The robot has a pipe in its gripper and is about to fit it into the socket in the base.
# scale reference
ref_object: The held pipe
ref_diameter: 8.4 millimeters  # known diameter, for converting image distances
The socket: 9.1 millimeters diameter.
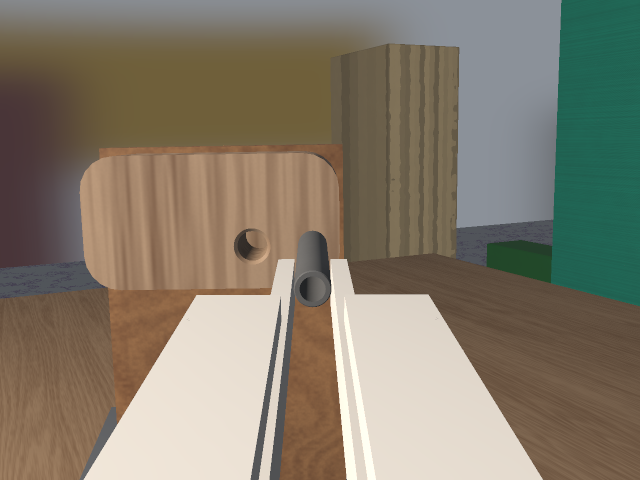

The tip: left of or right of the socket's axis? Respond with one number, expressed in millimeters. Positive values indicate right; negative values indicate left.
+18

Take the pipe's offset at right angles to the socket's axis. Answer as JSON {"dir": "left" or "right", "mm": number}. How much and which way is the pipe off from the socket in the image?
{"dir": "right", "mm": 18}

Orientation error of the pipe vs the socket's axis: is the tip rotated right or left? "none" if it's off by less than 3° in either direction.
none

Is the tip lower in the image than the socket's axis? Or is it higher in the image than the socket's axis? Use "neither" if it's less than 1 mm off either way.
higher

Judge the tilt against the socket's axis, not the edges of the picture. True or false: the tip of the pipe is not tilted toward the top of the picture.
False

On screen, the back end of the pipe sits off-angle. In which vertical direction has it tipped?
Down

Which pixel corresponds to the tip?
(312, 244)

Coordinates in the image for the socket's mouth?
(252, 246)

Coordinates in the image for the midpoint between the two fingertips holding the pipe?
(312, 281)

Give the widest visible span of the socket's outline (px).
30

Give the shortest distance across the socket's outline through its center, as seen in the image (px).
29

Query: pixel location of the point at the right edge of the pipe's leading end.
(326, 244)

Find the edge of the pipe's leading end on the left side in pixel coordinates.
(298, 244)

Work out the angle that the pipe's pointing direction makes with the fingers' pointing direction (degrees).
0.0

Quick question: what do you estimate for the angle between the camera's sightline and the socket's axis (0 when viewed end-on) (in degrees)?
11.1

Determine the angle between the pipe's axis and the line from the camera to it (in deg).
11.6

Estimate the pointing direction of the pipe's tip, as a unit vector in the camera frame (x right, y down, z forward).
[-0.01, -0.19, 0.98]

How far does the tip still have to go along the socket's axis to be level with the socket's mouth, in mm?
Can't tell exactly from nearly end-on: roughly 0 to 19 mm. A look from the side would help.

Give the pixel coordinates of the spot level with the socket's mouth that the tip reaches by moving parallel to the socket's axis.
(312, 240)
